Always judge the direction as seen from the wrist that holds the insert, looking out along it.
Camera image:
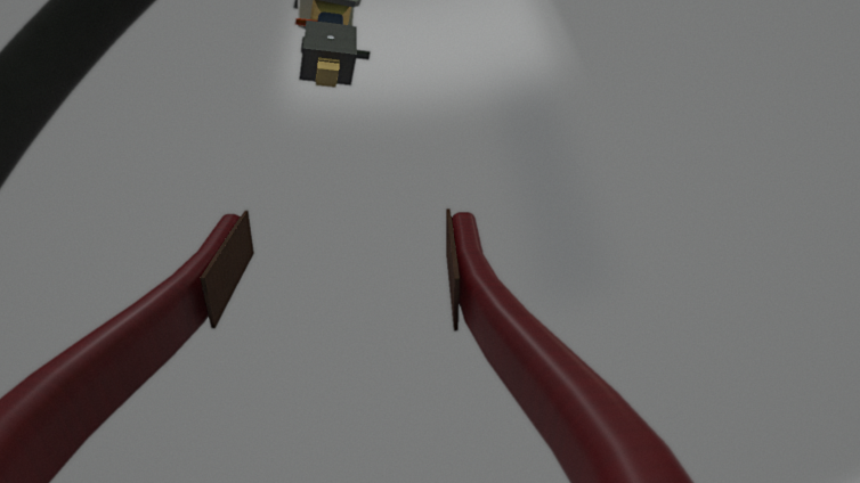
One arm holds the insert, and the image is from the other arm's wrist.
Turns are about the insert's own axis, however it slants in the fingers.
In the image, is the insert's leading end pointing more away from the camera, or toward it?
Toward
